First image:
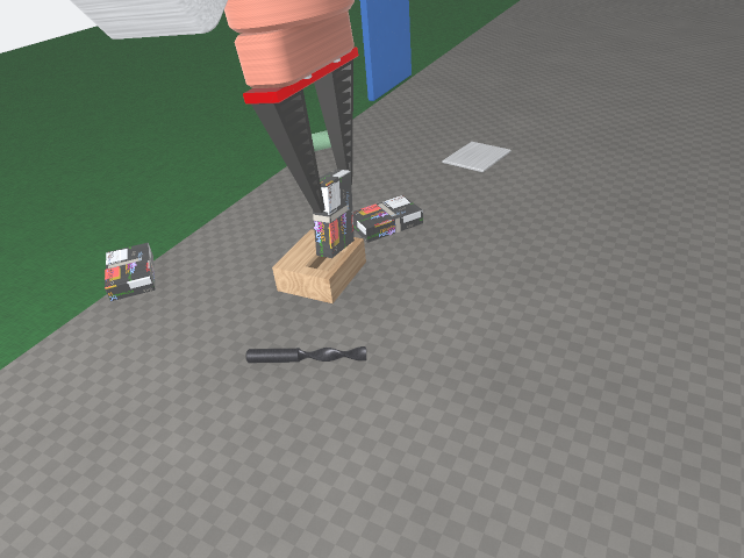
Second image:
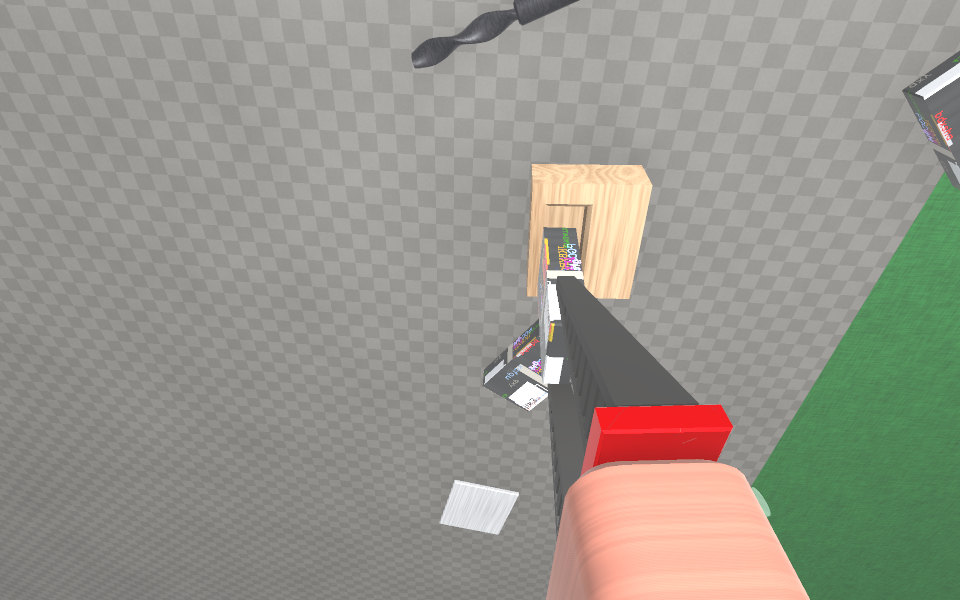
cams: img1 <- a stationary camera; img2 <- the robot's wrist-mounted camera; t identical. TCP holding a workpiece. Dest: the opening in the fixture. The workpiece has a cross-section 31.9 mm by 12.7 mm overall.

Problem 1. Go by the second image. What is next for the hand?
Tilt the workpiece's rear end 8° closer to the camera, pivoting on its leading end. Move the workpiece 4.3 mm right and 3.1 mm closer to the camera. Then push it straight in.
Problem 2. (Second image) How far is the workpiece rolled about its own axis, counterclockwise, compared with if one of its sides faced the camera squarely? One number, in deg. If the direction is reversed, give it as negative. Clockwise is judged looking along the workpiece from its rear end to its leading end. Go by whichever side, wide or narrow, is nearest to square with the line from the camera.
-10
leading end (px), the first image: (335, 248)
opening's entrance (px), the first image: (329, 254)
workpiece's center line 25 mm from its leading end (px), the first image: (333, 215)
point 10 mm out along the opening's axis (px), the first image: (327, 242)
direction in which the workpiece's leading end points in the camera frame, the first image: [0.03, 0.88, 0.47]
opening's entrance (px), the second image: (564, 246)
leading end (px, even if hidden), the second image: (555, 258)
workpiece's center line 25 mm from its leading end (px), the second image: (559, 299)
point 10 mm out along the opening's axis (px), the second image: (566, 258)
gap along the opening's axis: 3.3 mm
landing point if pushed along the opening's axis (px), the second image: (555, 253)
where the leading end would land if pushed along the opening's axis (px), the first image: (336, 252)
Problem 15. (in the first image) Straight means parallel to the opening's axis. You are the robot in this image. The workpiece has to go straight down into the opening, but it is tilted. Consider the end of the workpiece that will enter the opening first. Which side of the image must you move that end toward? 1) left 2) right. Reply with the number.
2
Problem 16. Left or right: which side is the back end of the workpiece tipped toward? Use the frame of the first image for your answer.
Right
